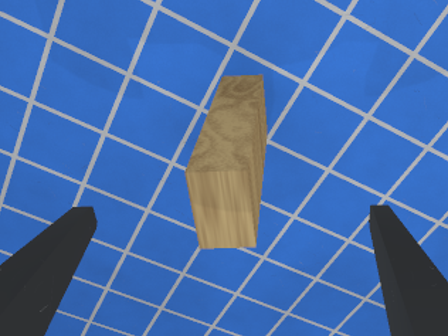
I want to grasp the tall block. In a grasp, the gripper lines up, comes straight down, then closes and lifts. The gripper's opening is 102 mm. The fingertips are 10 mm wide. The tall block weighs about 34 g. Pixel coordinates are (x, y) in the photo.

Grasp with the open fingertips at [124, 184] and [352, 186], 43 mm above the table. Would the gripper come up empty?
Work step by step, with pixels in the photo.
Way in: clear.
The fingers overlap it by 38 mm from their tips.
Width at the pads: 20 mm
Once gripped, the pads press on it head-on.
Weight: about 34 g
Center of mass: [236, 147], 16 mm horizontally from the middle of where it's gripped
The pads can hold that.
Answer: No
